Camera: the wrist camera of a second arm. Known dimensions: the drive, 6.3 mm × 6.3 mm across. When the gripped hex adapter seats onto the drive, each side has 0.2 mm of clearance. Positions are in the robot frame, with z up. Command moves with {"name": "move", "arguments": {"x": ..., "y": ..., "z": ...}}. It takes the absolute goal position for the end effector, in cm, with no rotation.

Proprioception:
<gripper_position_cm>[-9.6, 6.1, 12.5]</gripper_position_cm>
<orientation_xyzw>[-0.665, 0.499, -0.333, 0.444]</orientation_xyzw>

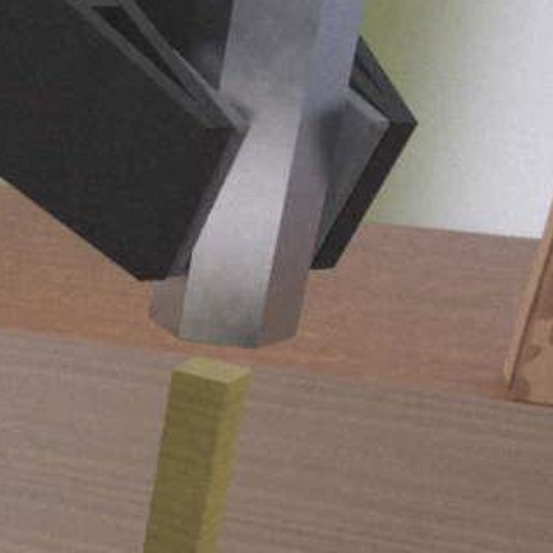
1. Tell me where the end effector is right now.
[-9.6, 6.1, 12.5]

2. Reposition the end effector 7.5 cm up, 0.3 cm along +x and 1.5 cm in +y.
{"name": "move", "arguments": {"x": -9.3, "y": 7.6, "z": 20.0}}
